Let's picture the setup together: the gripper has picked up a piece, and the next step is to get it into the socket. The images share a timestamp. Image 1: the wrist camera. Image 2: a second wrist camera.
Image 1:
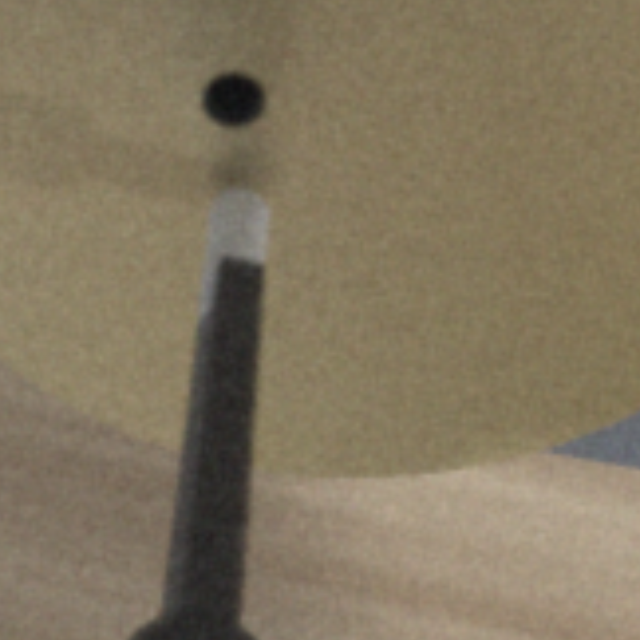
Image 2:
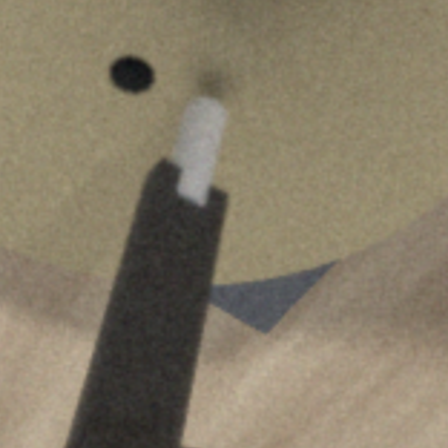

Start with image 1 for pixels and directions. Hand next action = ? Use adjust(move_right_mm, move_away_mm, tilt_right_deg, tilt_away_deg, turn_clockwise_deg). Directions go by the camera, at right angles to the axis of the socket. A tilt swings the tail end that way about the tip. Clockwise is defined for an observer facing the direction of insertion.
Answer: adjust(-0.5, -7.2, 3, 0, 0)
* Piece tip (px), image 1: (239, 211)
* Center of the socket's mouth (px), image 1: (233, 100)
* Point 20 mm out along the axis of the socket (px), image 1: (229, 286)
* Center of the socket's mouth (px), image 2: (131, 74)
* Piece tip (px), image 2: (205, 113)
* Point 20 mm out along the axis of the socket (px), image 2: (85, 219)
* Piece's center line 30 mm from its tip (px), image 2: (142, 371)
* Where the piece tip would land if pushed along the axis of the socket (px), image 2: (208, 98)
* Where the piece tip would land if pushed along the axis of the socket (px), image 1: (239, 192)
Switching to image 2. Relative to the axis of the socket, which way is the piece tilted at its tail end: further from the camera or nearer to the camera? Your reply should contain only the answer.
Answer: Further
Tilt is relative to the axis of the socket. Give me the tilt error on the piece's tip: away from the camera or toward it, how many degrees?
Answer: Toward the camera, 2.8°
